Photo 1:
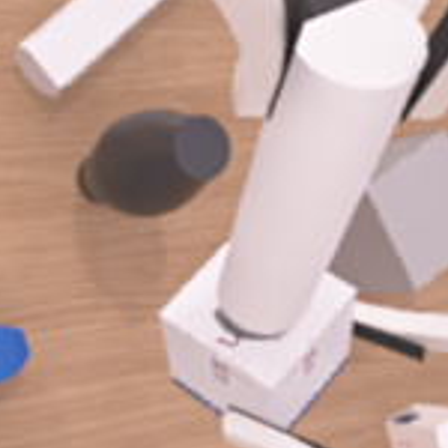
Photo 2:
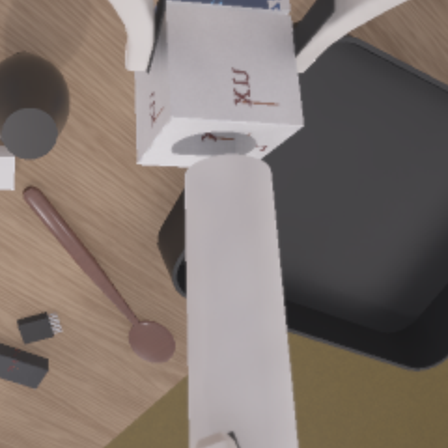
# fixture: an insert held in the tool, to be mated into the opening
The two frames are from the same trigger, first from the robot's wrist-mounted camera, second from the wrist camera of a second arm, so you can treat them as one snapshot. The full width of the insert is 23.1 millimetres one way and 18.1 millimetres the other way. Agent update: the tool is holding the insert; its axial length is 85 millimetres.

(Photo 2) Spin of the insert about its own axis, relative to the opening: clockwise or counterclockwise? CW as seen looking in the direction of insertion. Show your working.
Across its leading end, its midline runs from (192, 164) to (259, 187)
Matched to the opening, that would run from (186, 170) to (267, 181)
So it's rolled about 18° clockwise
Final answer: Clockwise
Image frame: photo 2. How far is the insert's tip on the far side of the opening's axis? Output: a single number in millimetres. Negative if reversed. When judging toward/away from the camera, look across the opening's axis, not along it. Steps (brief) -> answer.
Photo 2: leading end at (227, 176), opening at (213, 147)
Photo 1: leading end at (262, 292), opening at (257, 300)
Let g be the gap along the axis, d the offset away from photo 2's camera, and s the offset to the right in photo 2
s ≈ 3.2 mm
In photo 2 it looks 8.2 mm out along the axis: 0.94 g + 0.35 d = 8.2
In photo 1 it looks 1.4 mm across the axis (right is positive): -0.96 d - 0.29 s = 1.4
Solving: g = 9.6 mm, d = -2.4 mm
Final answer: -2.4
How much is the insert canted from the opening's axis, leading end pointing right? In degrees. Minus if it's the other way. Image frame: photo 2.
1
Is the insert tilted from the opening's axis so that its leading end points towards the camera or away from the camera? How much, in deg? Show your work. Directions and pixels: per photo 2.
If it were straight, the insert would be seen about 72° from end-on
It's seen about 60° from end-on
Its tail end leans 72 - 60 = 12° towards the camera, so its leading end points away from the camera
Final answer: Away, 12°
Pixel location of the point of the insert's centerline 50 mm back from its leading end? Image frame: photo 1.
(310, 165)
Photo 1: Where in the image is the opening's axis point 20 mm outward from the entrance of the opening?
(255, 255)
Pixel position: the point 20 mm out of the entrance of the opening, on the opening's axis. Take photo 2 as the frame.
(217, 215)
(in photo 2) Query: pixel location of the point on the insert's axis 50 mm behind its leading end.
(237, 361)
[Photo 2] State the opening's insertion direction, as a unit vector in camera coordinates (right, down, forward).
[0.00, -0.96, 0.29]
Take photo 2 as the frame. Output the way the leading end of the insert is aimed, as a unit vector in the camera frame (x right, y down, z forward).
[0.07, -0.88, 0.47]
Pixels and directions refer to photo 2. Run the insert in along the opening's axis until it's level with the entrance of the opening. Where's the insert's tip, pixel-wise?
(224, 143)
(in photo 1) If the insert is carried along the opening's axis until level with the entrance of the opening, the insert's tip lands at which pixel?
(262, 313)
